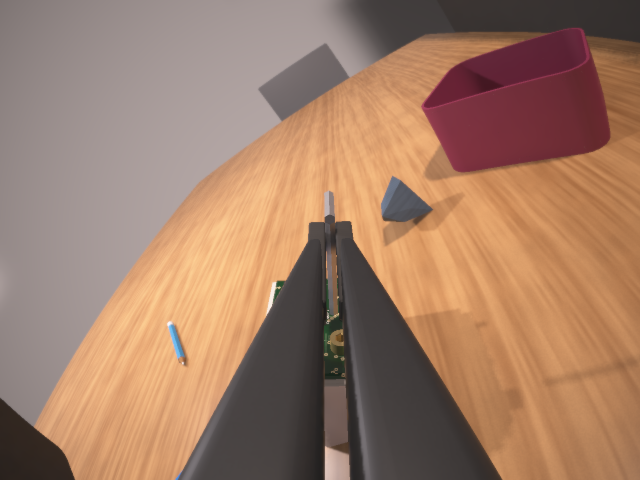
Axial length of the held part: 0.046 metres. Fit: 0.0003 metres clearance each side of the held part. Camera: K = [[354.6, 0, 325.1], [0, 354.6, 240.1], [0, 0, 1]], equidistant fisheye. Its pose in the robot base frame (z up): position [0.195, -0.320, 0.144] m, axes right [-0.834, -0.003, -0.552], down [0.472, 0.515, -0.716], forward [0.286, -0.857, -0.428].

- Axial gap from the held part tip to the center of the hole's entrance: 9.0 mm

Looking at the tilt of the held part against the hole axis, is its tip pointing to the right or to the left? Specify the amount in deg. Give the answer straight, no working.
Left, 1 degree
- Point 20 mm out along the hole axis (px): [339, 300]

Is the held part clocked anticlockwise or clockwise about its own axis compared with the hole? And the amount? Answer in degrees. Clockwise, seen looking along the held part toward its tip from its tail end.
Unclear from this view: somewhere between 17 degrees clockwise and 17 degrees anticlockwise. A closer look or another angle would help.
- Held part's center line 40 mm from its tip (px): [330, 228]

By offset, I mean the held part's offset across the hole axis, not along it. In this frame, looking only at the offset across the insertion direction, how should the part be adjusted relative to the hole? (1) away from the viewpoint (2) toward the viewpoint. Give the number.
2

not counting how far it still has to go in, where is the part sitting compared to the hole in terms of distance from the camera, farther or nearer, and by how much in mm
farther, 5.6 mm
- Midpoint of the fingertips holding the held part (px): [330, 230]
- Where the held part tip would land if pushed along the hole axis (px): [334, 328]
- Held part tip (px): [333, 312]
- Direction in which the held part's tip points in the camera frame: [0.04, 0.83, 0.56]

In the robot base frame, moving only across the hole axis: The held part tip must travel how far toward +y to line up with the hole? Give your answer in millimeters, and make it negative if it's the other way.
5.6

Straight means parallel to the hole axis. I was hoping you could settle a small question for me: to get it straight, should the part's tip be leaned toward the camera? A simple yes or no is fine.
Yes

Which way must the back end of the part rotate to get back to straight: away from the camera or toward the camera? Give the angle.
Away from the camera, 3°
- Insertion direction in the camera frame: [0.06, 0.86, 0.51]
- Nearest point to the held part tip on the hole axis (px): [340, 322]

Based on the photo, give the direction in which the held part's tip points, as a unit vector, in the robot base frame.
[0.51, -0.05, -0.86]

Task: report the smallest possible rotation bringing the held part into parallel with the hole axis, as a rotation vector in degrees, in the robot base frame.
[2, 1, 1]
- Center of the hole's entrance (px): [341, 337]

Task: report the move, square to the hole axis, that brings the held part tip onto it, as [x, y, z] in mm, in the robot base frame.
[-2.2, 5.6, -1.3]
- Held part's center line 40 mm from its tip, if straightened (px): [328, 225]
